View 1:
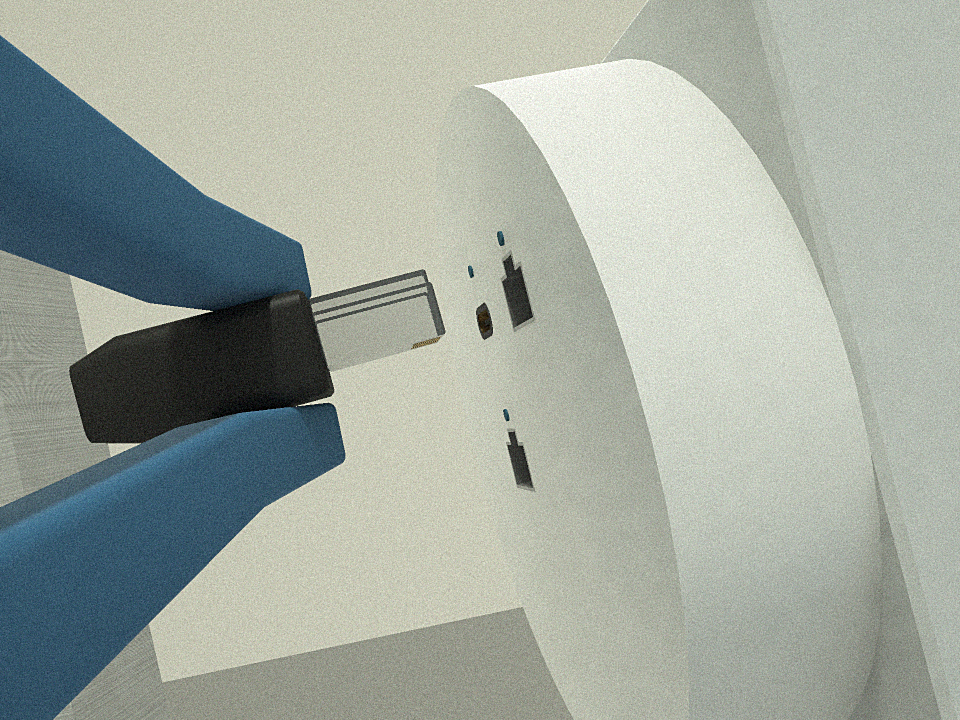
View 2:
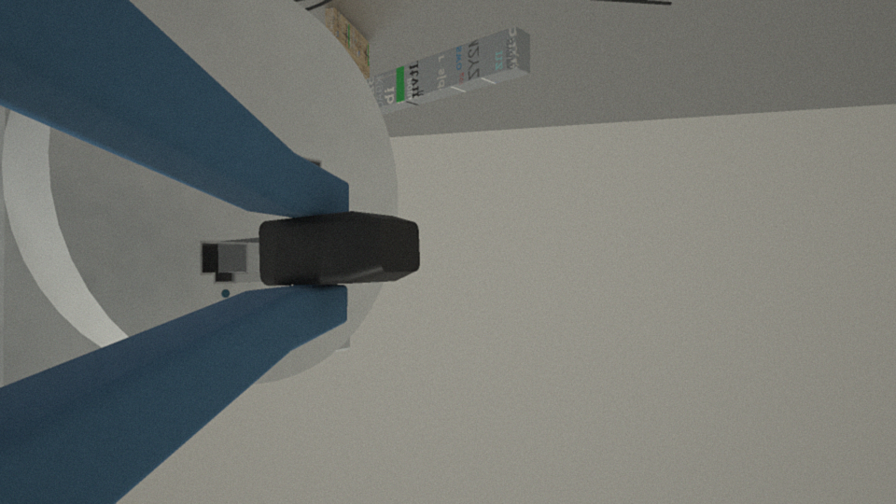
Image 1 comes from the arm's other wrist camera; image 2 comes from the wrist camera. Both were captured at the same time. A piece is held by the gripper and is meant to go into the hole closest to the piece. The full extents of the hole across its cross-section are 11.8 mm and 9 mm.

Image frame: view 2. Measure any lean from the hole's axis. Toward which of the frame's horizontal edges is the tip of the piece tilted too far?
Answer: Toward the bottom edge

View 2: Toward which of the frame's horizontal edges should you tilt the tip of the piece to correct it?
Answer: Toward the top edge

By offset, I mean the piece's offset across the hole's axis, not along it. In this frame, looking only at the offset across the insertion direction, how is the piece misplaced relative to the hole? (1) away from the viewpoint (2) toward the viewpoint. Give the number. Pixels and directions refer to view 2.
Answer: 2

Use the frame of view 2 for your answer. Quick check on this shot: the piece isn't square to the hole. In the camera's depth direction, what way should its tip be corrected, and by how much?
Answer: Away from the camera, 3°
